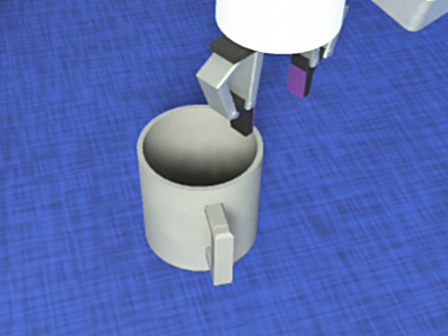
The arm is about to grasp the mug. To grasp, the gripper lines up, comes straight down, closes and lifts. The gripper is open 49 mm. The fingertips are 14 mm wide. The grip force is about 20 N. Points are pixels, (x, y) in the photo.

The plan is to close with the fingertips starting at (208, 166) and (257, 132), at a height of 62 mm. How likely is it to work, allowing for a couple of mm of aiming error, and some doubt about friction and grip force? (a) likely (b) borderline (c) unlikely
a
